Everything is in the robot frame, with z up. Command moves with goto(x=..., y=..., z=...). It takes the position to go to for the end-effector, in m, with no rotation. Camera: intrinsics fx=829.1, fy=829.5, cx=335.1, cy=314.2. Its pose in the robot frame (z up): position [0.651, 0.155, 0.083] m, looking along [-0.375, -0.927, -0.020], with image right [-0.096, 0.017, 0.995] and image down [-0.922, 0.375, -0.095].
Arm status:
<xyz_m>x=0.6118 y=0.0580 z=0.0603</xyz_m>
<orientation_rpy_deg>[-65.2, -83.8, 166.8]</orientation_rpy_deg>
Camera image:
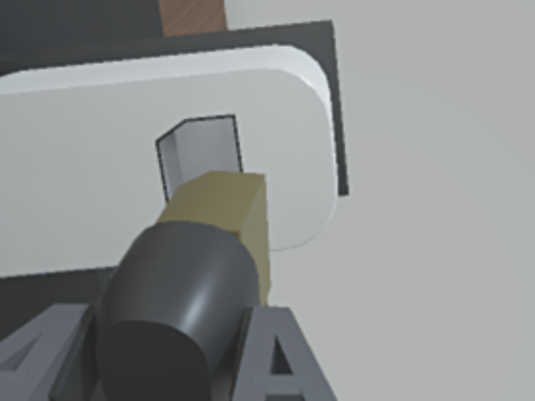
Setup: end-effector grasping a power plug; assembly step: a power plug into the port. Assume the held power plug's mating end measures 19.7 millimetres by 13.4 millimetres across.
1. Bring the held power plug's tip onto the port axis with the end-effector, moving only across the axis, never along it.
goto(x=0.6143, y=0.0580, z=0.0535)
